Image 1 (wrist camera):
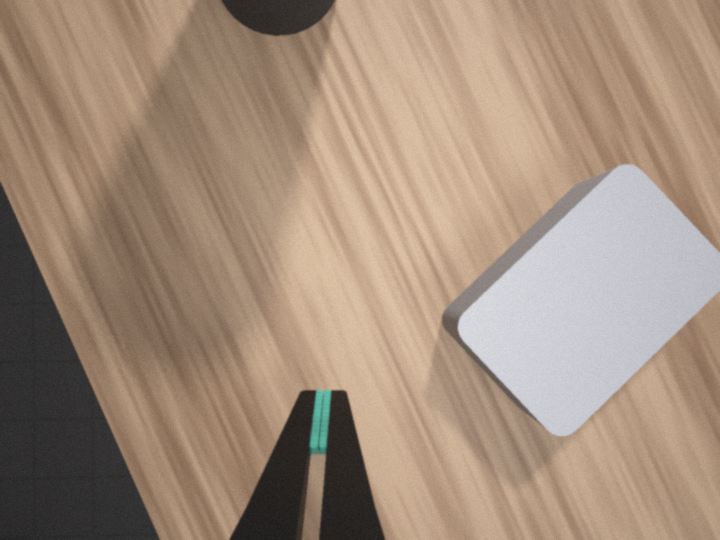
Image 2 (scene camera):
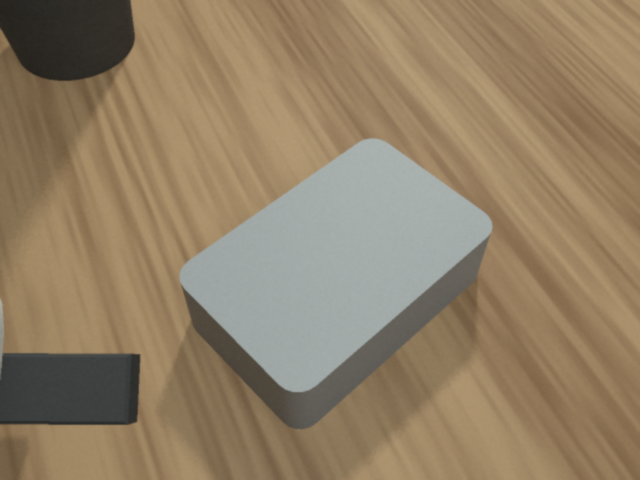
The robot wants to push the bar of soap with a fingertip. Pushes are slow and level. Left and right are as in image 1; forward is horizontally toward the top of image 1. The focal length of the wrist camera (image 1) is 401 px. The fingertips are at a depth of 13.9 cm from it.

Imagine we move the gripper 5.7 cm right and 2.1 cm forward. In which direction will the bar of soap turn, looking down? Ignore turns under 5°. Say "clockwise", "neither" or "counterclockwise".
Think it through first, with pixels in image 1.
The push goes from (324, 393) to (487, 332).
In image 1, it goes mostly right.
The center of mass is at (574, 297).
The push's line passes through the center of mass.
Pushing right, through the center of mass, slides it with almost no turn.
Answer: neither

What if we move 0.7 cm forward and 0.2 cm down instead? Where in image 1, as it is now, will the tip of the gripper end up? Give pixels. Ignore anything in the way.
(324, 372)
